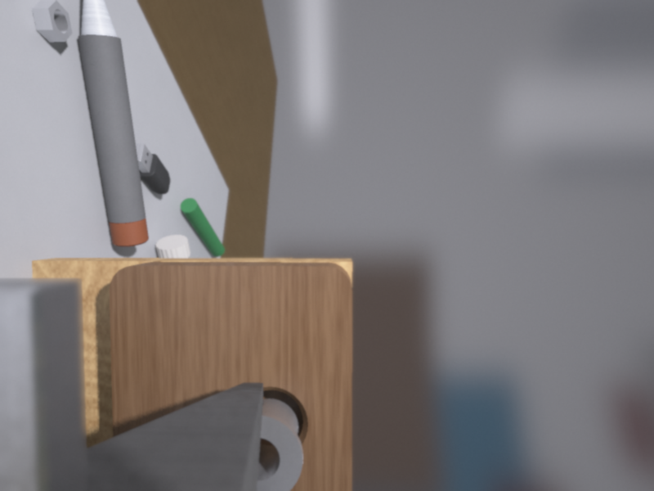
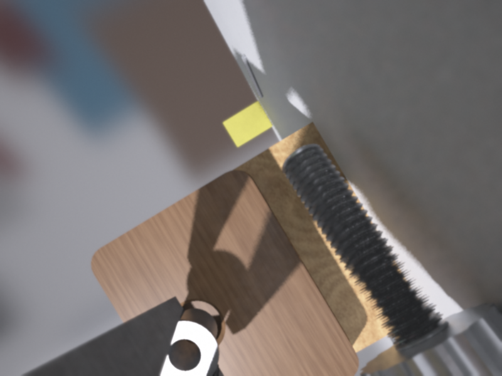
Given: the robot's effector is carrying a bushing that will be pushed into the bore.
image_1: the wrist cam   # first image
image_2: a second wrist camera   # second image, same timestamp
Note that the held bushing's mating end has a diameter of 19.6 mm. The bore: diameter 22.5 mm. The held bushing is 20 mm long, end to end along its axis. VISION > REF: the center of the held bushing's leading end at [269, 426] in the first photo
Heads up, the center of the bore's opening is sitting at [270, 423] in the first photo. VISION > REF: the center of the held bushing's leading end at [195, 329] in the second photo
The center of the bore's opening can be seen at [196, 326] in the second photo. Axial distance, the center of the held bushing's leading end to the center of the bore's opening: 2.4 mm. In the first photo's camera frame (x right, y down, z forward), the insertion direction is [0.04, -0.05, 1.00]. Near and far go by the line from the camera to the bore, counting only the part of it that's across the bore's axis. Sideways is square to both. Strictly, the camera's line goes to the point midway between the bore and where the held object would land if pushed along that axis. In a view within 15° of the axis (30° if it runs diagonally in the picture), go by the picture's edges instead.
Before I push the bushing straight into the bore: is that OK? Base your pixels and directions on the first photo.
Yes. It's lined up and straight, so slide it straight in.
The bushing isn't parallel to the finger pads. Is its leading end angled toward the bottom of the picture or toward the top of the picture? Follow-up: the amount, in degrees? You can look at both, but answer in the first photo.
0.0 degrees
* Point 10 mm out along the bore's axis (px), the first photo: [265, 438]
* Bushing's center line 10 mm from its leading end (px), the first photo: [264, 441]
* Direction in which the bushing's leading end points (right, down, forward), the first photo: [0.04, -0.05, 1.00]
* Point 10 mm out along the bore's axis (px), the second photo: [192, 338]
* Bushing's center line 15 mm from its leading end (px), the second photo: [187, 347]
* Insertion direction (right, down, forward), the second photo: [0.04, -0.05, 1.00]
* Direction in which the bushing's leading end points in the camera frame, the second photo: [0.04, -0.05, 1.00]
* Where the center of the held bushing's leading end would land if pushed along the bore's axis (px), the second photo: [196, 327]
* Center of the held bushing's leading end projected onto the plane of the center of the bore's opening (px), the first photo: [270, 423]
